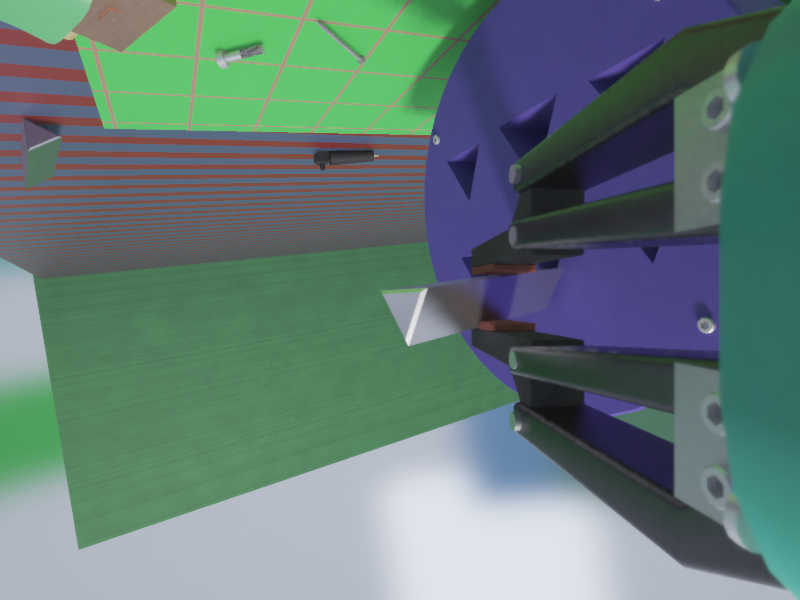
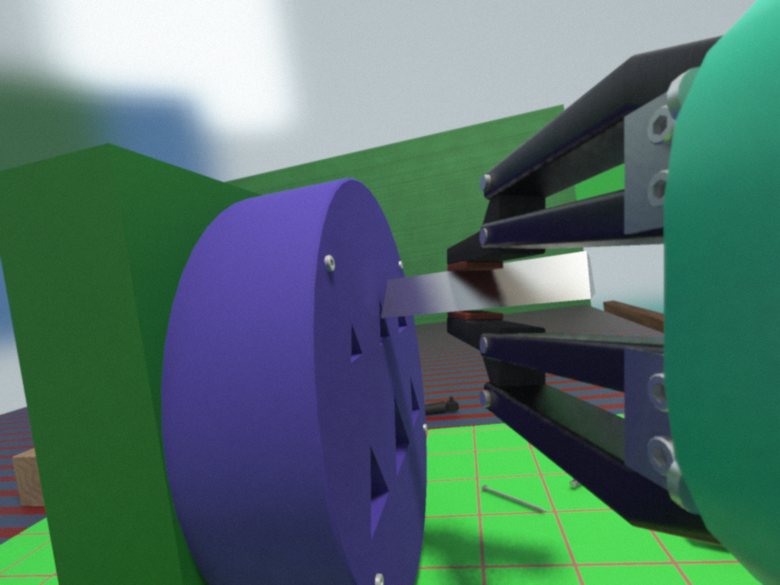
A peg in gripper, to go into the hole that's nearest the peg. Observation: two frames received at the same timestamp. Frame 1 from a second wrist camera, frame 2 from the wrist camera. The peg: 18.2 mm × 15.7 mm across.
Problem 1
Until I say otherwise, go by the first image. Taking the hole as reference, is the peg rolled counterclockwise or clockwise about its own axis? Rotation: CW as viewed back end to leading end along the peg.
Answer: clockwise

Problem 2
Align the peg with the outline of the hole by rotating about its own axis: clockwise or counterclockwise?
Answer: counterclockwise

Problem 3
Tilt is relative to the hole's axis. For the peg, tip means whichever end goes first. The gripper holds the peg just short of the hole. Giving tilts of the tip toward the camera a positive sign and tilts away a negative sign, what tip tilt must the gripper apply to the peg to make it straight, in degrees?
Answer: +17°

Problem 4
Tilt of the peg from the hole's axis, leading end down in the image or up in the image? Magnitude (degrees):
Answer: 0 deg
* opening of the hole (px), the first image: (547, 257)
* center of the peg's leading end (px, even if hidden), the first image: (544, 282)
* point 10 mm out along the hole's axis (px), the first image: (528, 260)
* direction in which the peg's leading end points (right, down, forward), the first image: [0.70, -0.11, 0.71]
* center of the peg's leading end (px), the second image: (388, 304)
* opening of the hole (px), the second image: (383, 327)
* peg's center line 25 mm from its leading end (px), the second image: (442, 298)
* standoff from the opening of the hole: 3.5 mm
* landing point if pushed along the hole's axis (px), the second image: (380, 305)
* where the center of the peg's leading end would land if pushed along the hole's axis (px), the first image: (551, 281)

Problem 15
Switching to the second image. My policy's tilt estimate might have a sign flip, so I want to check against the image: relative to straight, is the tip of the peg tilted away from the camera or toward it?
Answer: The tip is tilted away from the camera.

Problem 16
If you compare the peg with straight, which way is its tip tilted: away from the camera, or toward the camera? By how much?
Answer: Away from the camera, 16 degrees
